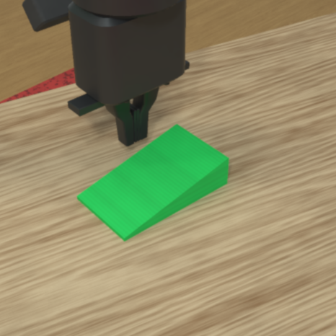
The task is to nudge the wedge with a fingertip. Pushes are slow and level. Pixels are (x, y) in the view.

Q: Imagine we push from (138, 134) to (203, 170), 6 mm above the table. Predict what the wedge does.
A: It slides, and turns clockwise by about 35° (seen from above).
